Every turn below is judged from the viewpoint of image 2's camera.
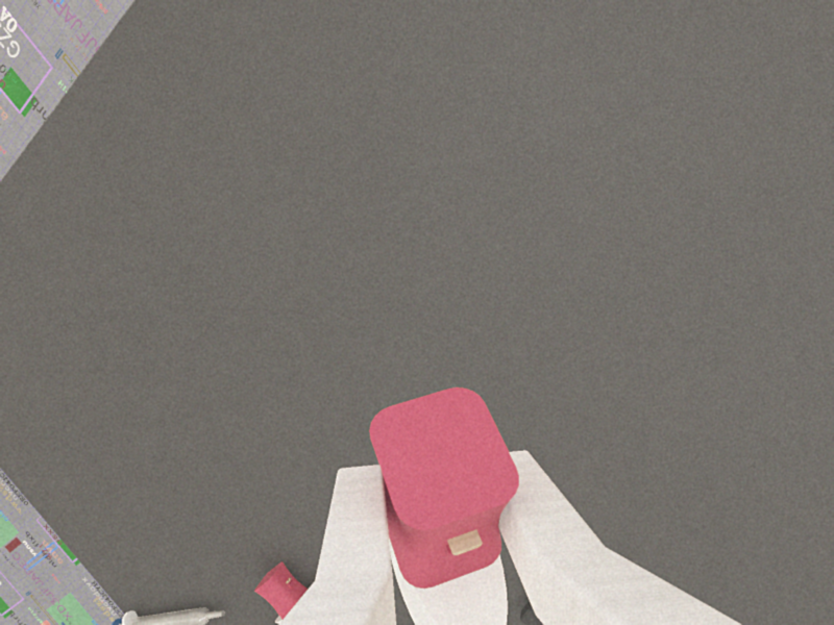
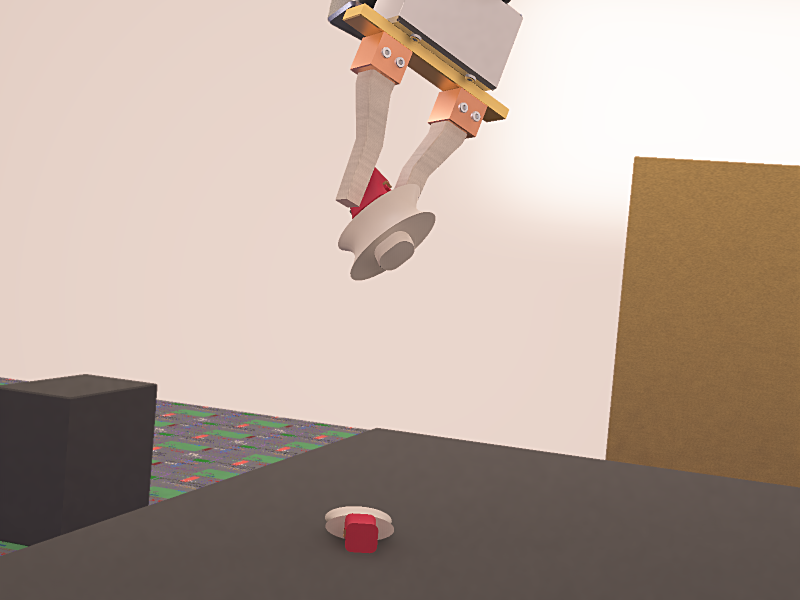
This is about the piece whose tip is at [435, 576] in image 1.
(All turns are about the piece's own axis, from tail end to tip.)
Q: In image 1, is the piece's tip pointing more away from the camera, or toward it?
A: Away
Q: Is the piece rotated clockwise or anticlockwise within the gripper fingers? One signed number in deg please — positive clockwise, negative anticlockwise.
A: 13
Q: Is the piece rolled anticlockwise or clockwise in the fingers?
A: Clockwise
